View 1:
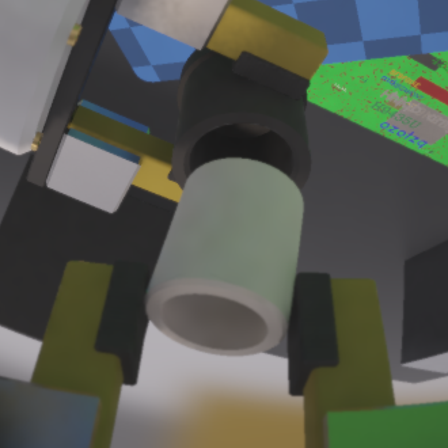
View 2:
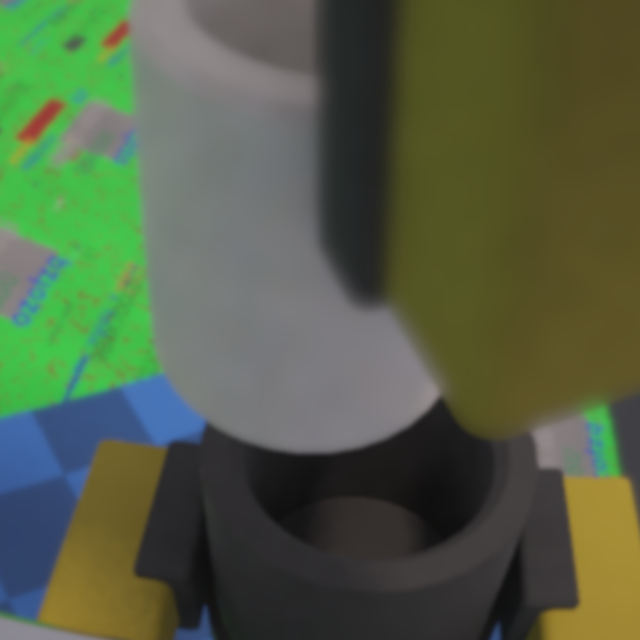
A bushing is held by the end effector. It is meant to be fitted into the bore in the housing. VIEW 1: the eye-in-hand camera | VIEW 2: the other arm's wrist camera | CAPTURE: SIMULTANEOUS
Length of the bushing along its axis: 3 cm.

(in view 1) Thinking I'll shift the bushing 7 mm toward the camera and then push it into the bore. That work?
Not yet. That move goes the wrong way. Swing the bushing's back end 9° right, pivoting on its leading end. Shift the bushing 7 mm away from the camera. Then push it straight in.
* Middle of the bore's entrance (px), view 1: (241, 167)
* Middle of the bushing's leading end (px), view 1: (242, 203)
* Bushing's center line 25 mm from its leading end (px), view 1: (218, 302)
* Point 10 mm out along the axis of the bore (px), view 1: (240, 197)
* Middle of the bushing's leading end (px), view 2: (305, 321)
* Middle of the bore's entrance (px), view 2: (370, 445)
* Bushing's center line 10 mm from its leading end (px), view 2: (315, 235)
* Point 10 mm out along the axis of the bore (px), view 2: (378, 376)
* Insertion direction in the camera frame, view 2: [-0.03, 0.87, 0.50]
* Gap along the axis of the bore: 19 mm
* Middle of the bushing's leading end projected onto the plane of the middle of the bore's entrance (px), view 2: (302, 461)
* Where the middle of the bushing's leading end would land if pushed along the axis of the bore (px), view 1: (243, 145)

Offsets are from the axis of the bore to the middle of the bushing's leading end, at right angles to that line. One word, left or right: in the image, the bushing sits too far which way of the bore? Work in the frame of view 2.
left

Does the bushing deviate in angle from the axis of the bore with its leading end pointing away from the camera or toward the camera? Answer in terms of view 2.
Away

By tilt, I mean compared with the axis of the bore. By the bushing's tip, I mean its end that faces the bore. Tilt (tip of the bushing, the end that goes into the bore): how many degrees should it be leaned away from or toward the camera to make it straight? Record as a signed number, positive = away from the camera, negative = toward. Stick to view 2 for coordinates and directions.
-8°
